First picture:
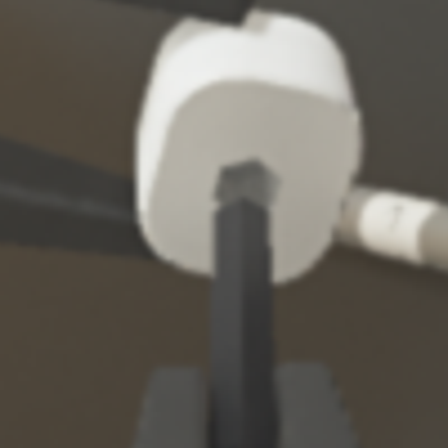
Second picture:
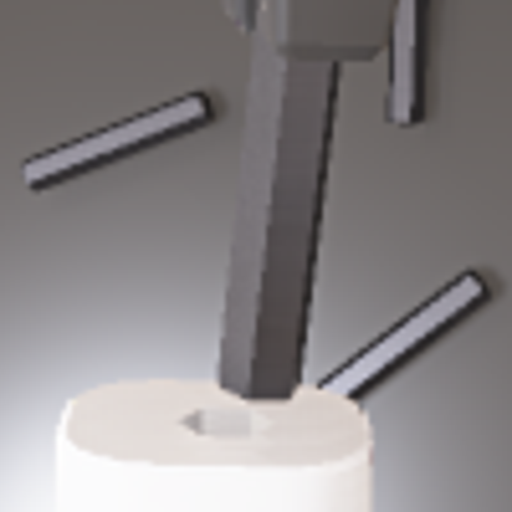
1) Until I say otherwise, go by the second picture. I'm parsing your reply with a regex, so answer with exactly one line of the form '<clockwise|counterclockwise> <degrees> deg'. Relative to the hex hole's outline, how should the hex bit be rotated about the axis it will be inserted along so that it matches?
clockwise 15 deg

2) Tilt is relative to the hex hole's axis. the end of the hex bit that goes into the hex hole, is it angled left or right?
left

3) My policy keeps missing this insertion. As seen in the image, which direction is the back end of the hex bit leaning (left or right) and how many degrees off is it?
Right, 5 degrees

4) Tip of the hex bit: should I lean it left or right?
Right.

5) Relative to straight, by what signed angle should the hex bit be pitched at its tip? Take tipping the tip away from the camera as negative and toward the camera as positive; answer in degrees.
+3°

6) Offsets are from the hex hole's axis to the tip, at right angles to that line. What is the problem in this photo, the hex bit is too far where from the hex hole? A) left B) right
B

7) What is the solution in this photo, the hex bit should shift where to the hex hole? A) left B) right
A

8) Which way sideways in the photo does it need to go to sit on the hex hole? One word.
left
